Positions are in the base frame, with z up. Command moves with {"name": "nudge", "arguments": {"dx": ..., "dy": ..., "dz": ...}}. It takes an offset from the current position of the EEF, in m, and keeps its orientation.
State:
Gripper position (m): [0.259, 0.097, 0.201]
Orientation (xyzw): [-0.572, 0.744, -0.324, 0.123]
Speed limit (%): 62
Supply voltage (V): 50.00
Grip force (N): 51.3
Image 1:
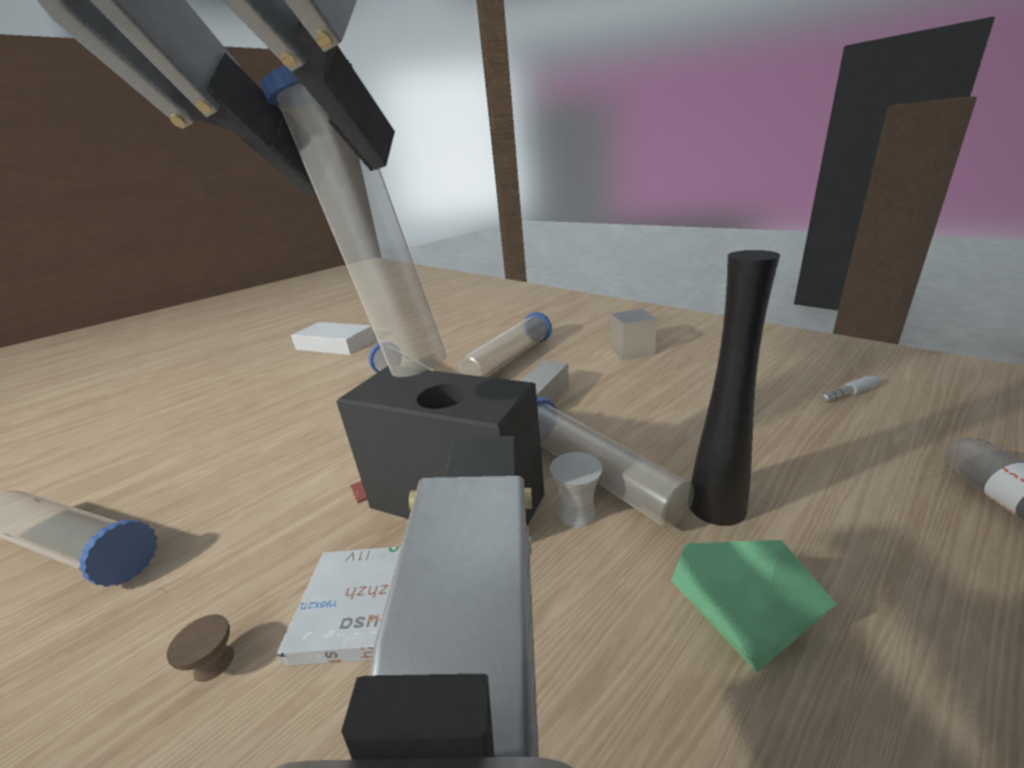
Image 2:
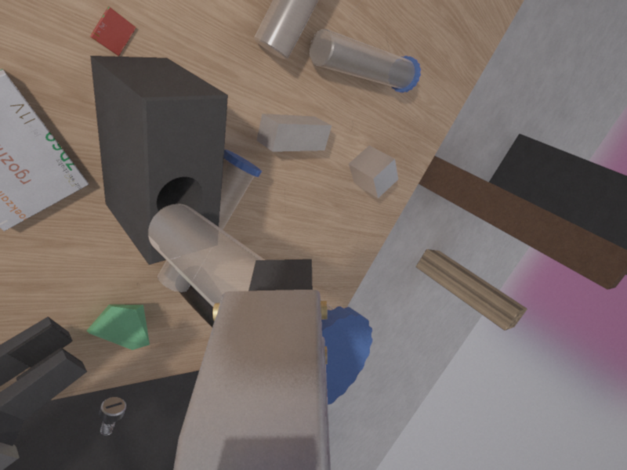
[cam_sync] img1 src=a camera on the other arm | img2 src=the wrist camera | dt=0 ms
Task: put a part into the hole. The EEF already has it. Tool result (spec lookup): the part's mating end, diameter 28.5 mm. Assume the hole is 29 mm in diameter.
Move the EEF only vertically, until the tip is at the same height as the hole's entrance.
{"name": "nudge", "arguments": {"dx": 0.000, "dy": 0.000, "dz": -0.026}}
